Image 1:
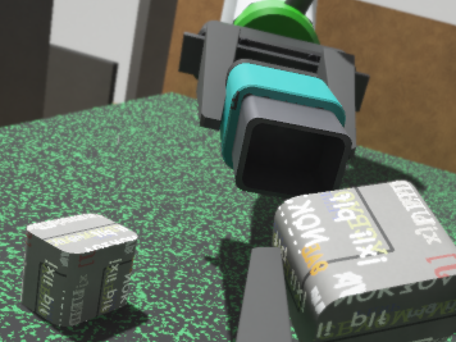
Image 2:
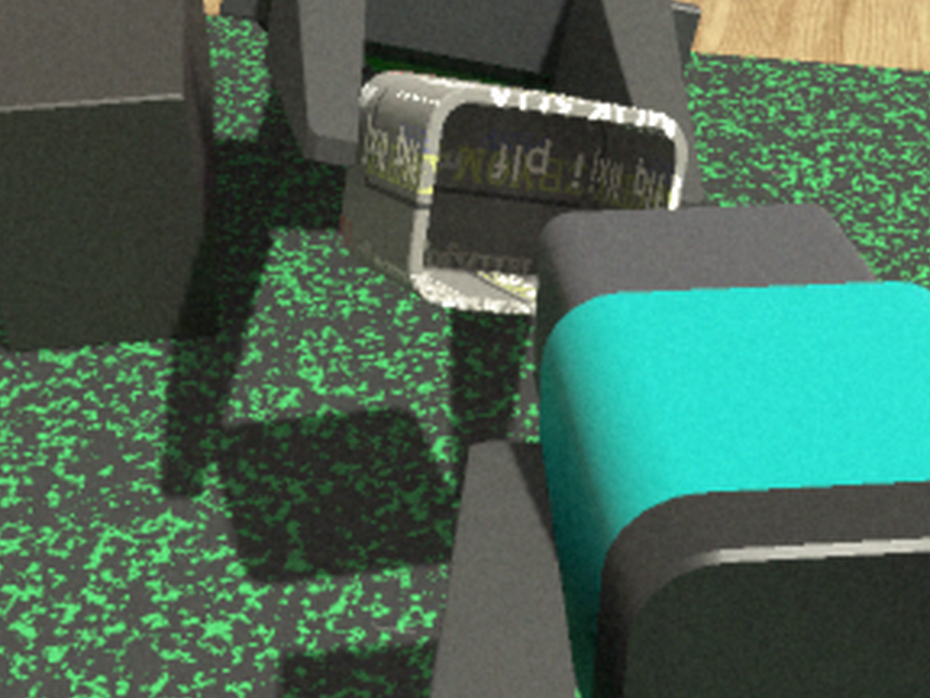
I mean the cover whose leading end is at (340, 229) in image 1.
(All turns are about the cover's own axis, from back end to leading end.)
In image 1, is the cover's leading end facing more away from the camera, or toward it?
away
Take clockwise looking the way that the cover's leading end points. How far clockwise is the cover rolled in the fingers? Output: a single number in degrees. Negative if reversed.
2.0
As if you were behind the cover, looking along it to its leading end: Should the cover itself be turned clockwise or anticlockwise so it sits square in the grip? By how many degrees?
2.0 degrees anticlockwise
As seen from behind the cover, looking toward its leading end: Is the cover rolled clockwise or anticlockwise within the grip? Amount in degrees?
2.0 degrees clockwise
